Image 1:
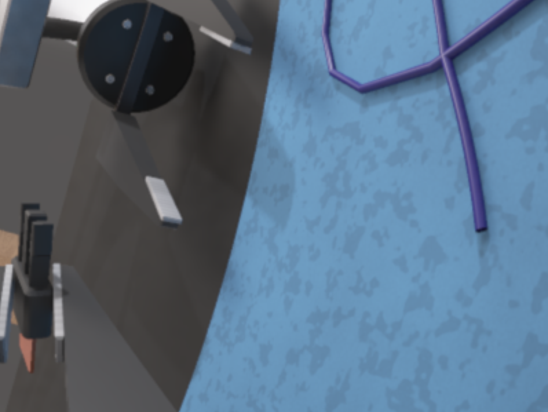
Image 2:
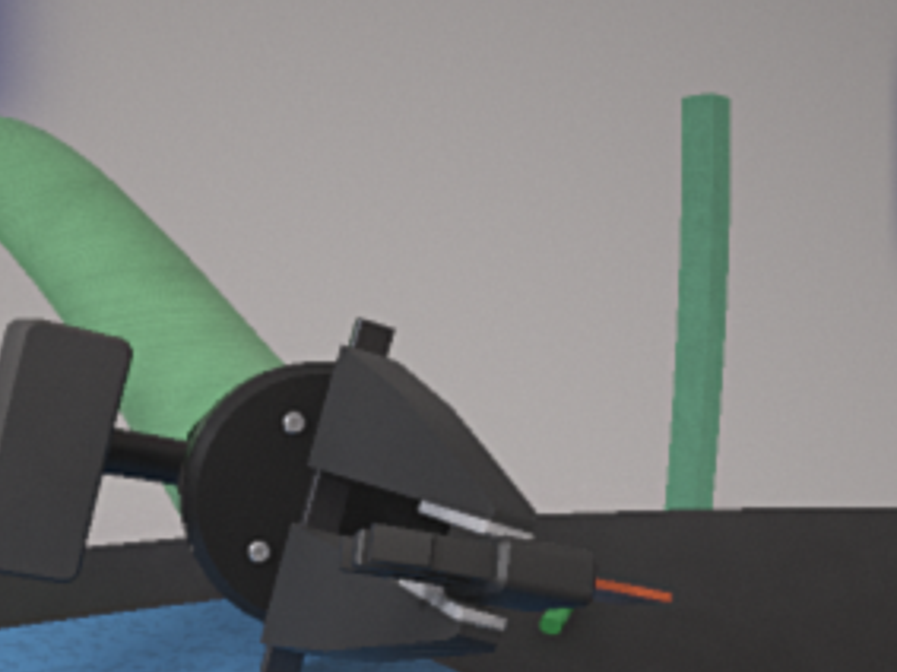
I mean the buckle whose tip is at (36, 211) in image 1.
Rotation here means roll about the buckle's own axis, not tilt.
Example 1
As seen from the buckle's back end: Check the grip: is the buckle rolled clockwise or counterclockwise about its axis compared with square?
clockwise
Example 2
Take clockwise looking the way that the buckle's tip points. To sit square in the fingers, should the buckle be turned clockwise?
no
